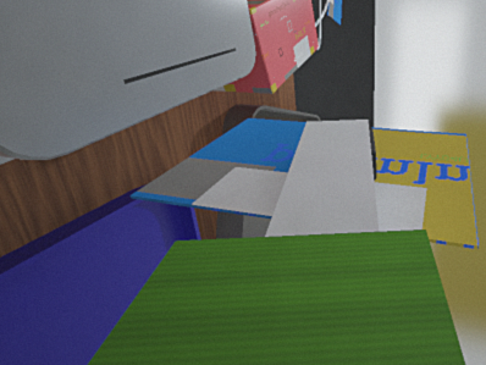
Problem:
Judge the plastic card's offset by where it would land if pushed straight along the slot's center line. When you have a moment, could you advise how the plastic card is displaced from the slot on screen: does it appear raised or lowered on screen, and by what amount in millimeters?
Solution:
Lowered, 30.1 mm

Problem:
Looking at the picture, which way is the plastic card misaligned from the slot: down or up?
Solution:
Down

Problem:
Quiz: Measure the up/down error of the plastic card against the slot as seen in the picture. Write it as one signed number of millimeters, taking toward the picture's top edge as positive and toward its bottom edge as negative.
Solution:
-30.1 mm

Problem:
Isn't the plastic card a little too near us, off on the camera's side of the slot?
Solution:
Yes
